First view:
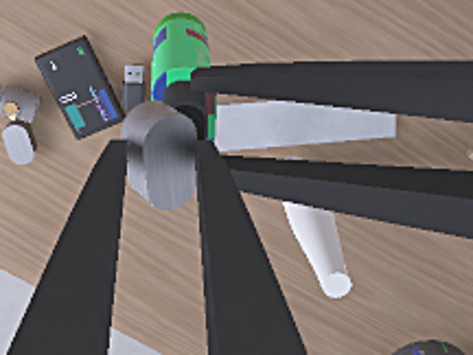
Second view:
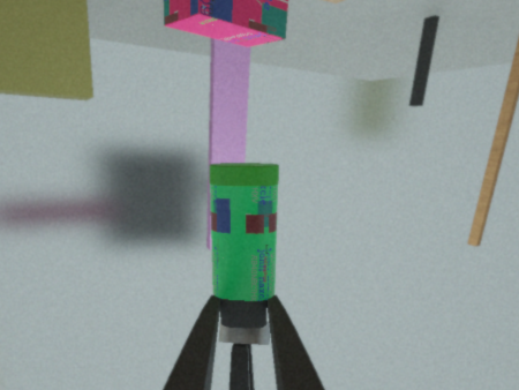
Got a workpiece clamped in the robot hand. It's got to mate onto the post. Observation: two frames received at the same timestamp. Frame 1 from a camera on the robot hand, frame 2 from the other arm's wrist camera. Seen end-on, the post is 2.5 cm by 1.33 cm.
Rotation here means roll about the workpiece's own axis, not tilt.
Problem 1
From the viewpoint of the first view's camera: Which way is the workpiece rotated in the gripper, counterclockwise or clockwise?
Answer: Counterclockwise
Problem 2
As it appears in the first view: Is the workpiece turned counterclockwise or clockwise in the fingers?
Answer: Counterclockwise
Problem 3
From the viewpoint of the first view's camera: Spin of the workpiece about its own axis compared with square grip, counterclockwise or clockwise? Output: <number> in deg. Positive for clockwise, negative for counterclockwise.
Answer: -7
